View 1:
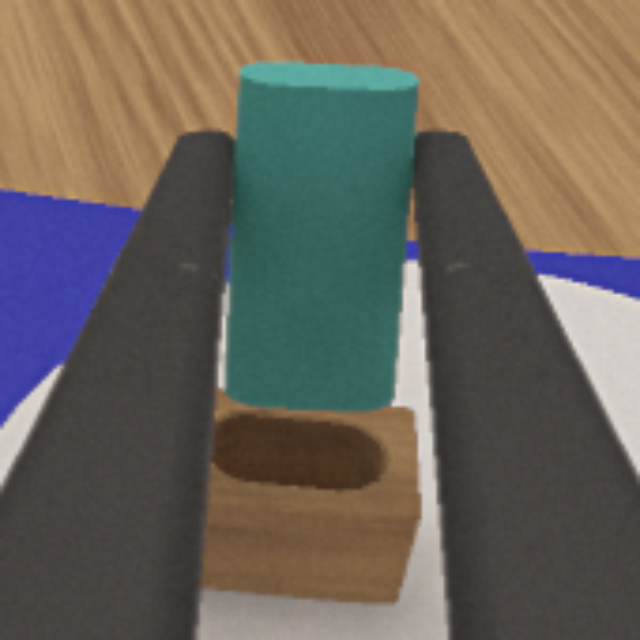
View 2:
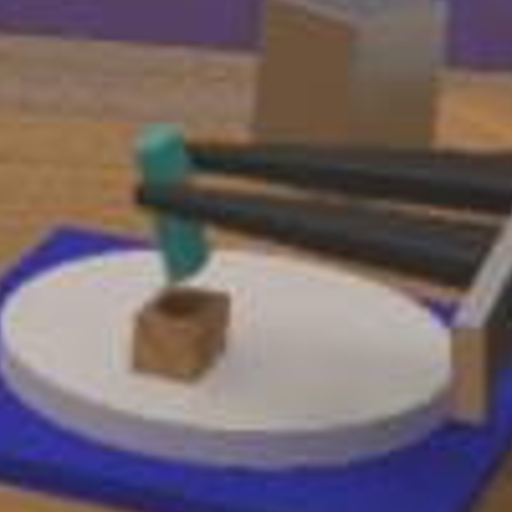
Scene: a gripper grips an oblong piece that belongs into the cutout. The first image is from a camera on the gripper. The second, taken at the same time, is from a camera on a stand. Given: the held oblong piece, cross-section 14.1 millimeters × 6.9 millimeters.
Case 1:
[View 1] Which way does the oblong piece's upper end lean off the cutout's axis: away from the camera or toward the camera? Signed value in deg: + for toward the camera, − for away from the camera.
-18

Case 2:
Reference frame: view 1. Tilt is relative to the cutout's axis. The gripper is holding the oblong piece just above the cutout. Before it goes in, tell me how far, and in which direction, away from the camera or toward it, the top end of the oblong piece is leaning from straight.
18 degrees, away from the camera

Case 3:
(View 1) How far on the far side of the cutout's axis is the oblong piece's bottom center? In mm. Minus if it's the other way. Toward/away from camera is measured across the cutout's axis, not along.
-0.5
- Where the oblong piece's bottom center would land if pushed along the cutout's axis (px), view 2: [186, 304]
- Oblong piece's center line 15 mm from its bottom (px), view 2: [171, 197]
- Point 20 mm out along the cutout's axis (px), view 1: [329, 279]

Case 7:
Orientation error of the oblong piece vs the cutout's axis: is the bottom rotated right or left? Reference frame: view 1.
Right

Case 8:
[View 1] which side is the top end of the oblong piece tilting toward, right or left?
left
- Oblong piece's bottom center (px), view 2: [189, 268]
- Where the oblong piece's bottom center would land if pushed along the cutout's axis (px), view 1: [297, 453]
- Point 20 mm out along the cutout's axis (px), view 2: [192, 209]
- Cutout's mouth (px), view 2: [183, 304]
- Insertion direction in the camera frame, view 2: [-0.10, 0.98, 0.16]
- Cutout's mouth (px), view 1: [295, 449]
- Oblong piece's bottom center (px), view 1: [309, 392]
